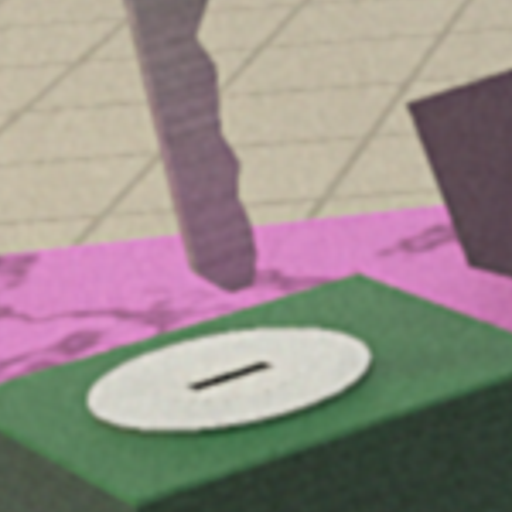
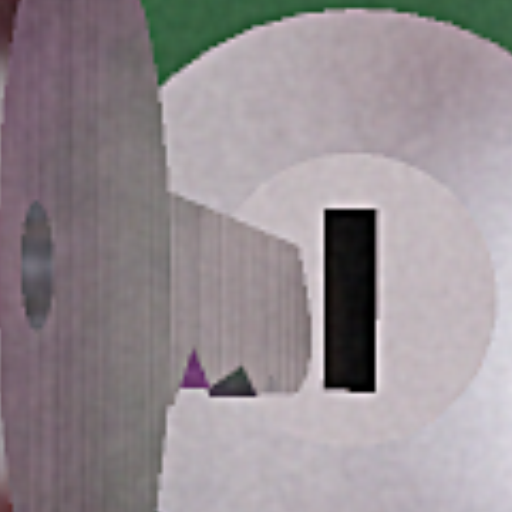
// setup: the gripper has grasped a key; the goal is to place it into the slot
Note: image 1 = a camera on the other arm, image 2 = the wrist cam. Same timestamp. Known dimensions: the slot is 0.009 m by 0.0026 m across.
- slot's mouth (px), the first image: (230, 376)
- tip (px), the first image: (237, 288)
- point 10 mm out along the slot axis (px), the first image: (210, 284)
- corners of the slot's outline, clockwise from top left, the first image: (184, 386), (263, 361), (275, 366), (196, 392)
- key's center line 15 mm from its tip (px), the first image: (204, 147)
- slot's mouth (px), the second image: (350, 299)
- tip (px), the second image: (288, 341)
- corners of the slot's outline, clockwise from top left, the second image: (324, 208), (377, 208), (376, 391), (323, 391)
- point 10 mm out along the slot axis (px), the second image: (319, 294)
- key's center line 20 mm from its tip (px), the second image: (199, 319)
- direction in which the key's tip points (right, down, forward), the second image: [0.24, 0.03, 0.97]
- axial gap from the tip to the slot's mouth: 9.3 mm
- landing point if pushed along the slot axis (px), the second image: (319, 344)
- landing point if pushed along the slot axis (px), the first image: (256, 373)

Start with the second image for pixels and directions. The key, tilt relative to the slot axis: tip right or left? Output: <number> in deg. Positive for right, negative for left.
1

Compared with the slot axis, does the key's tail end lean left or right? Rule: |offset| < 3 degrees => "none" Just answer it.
none

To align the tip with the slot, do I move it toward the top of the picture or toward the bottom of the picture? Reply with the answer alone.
up

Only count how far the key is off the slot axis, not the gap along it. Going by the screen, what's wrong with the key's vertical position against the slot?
It's low

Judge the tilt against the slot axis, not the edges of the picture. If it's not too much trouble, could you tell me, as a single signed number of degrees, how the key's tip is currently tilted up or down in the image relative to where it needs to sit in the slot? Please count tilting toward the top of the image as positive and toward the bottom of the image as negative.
-2°

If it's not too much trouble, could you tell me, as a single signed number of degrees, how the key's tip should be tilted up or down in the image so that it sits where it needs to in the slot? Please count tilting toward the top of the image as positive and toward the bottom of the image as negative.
+2°

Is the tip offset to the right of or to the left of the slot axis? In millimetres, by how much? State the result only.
1.5 mm left

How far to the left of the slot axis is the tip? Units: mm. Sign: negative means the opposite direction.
1.5
